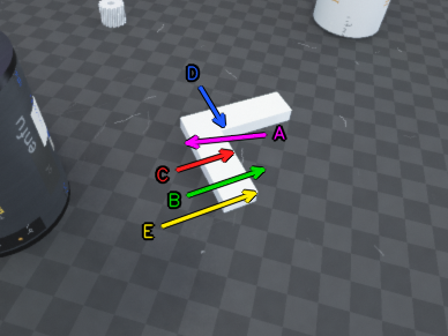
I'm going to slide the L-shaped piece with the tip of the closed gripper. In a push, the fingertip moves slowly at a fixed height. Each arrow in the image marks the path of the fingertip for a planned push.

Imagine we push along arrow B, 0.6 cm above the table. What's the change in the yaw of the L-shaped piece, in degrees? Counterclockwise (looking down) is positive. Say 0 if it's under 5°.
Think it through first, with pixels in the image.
The push goes from [188, 195] to [262, 169].
In the image, it goes mostly right.
The center of mass is at [231, 137].
The push's line passes below the center of mass.
Pushing right, below the center of mass, turns it counterclockwise.
Answer: 35
